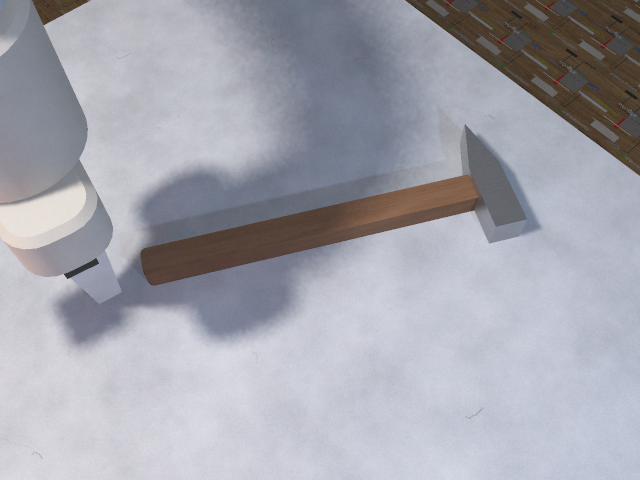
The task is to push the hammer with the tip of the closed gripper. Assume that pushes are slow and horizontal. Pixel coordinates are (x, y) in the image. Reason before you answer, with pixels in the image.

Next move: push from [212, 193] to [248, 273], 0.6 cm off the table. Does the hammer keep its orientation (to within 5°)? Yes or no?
Center of mass: [462, 195]
Looking along the push, its line passes 16.0 cm right of the center of mass.
Pushing on the right turns it counterclockwise.
Answer: No
